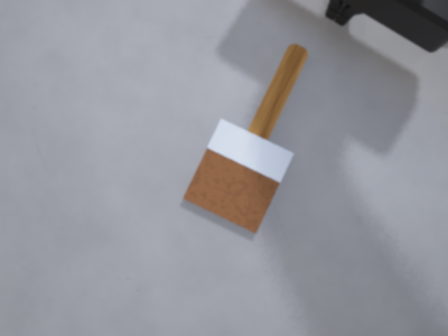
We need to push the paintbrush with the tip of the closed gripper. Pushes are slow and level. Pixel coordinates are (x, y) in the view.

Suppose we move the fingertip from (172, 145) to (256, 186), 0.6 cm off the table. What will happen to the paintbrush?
It slides, and turns counterclockwise by about 35° (seen from above).
